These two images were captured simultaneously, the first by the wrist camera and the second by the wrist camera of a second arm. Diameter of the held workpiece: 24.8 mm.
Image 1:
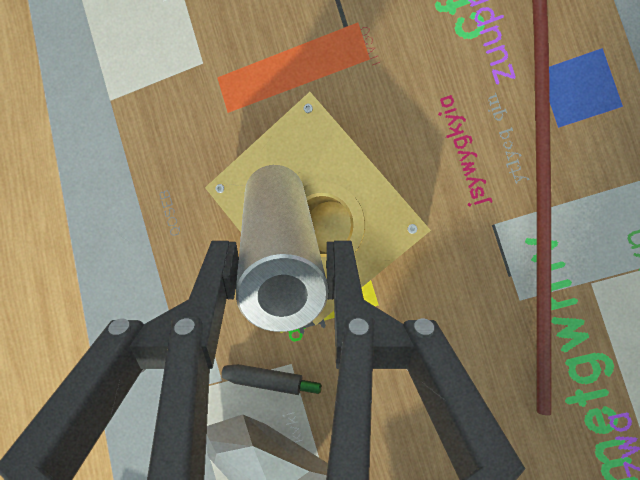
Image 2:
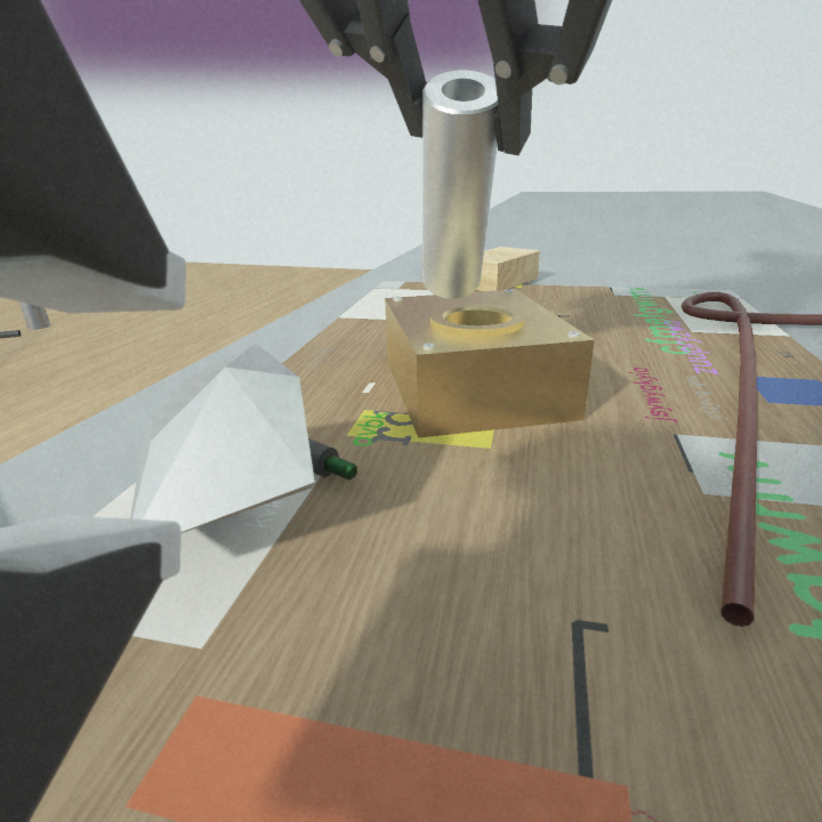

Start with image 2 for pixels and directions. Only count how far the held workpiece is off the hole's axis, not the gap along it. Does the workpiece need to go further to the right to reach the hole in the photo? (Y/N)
Y
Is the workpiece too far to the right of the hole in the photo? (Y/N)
N
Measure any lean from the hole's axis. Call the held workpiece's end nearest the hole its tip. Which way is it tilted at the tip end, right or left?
left
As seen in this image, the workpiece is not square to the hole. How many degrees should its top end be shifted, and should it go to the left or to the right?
3 degrees, to the left
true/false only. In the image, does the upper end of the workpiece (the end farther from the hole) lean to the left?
false
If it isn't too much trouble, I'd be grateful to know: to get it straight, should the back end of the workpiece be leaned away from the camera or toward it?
Away
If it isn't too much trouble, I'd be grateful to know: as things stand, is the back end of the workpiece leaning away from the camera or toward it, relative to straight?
Toward
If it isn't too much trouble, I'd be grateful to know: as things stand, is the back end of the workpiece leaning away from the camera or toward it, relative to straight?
Toward
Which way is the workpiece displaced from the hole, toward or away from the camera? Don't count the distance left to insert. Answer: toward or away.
away
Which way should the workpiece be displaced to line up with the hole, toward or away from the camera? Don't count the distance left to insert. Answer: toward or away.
toward
